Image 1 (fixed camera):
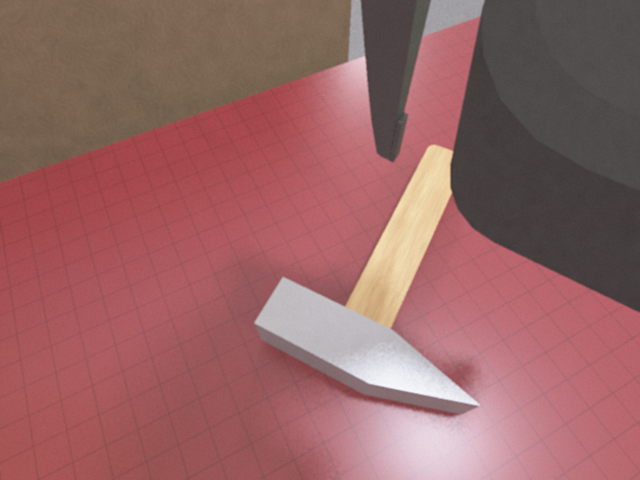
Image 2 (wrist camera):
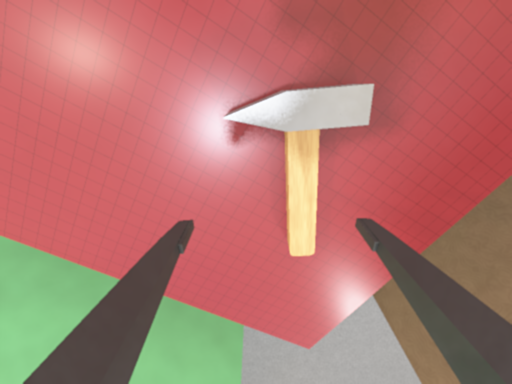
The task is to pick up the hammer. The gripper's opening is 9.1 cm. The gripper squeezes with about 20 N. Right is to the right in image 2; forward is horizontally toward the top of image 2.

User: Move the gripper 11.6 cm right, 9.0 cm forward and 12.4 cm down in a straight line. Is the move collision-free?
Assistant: No.
